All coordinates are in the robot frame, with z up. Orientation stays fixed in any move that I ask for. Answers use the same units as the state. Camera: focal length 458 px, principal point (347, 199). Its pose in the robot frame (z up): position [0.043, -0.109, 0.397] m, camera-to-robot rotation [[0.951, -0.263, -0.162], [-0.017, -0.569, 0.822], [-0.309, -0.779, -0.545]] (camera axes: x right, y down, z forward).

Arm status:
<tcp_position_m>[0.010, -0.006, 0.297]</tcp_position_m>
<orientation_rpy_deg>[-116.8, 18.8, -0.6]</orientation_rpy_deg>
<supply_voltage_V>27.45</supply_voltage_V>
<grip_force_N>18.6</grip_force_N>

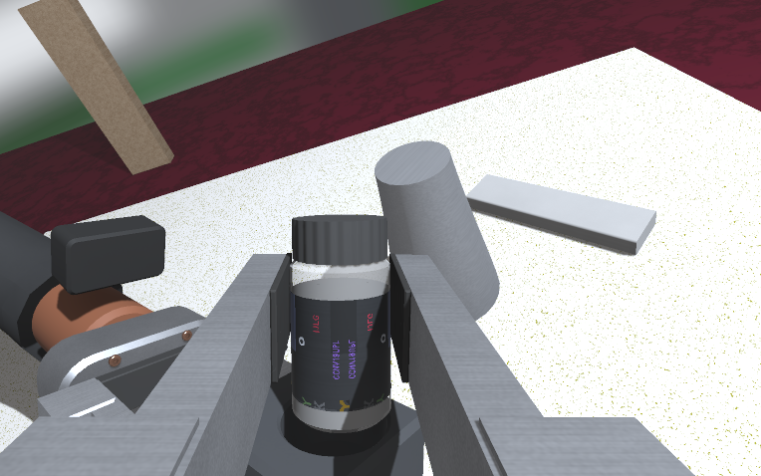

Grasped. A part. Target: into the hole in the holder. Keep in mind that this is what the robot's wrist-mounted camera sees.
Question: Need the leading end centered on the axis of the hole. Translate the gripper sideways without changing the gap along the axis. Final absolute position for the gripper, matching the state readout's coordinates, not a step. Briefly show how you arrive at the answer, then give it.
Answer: Now at [0.010, -0.006, 0.297]
Move by [-0.002, -0.001, 0.001]
x: 0.010 - 0.002 = 0.008
y: -0.006 - 0.001 = -0.007
z: 0.297 + 0.001 = 0.298
So: [0.008, -0.007, 0.298]

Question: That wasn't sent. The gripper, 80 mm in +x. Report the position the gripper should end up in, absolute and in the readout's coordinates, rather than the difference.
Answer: [0.090, -0.006, 0.297]
